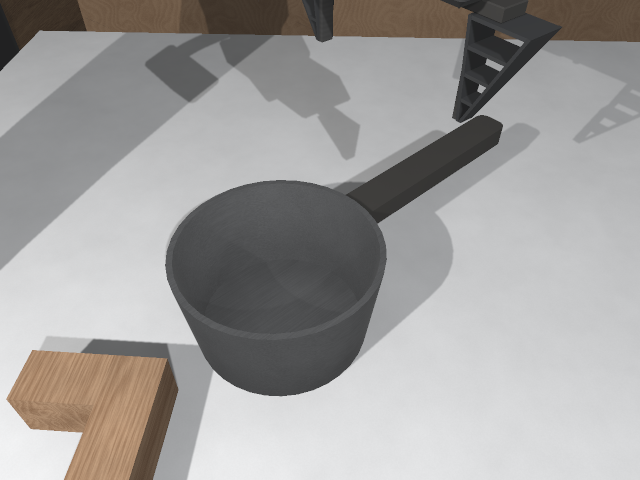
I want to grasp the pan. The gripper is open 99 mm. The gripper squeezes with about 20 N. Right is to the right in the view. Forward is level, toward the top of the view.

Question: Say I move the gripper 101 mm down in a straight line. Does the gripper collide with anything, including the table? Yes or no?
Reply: No
